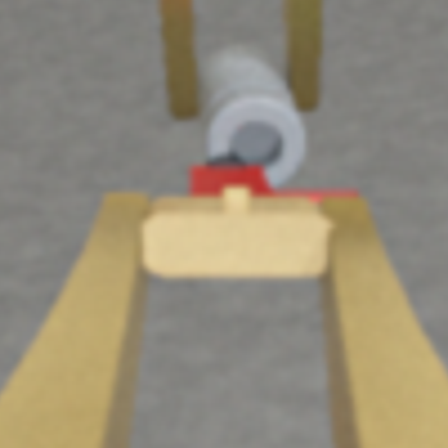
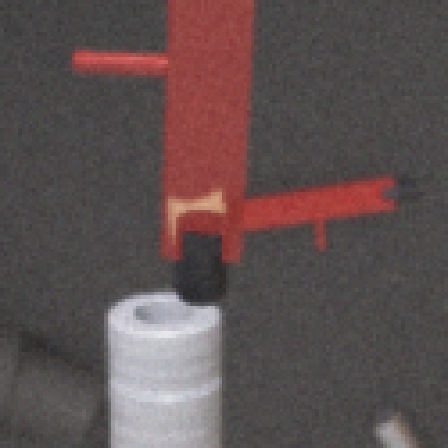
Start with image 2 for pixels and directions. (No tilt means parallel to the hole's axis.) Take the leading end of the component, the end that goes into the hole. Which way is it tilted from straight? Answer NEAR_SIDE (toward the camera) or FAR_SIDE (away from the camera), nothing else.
FAR_SIDE

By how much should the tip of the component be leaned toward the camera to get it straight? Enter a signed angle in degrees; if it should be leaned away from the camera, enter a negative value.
13°

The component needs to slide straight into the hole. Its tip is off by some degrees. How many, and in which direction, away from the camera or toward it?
13 degrees, away from the camera.

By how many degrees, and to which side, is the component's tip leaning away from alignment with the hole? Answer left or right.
2 degrees, left

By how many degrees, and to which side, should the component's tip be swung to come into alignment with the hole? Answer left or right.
2 degrees, right

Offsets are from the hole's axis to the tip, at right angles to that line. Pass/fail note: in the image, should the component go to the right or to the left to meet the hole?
To the left

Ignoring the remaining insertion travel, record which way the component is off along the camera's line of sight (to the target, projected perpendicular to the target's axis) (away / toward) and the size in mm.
Away, 3 mm

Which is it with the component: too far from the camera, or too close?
Too far from the camera, 3 mm.
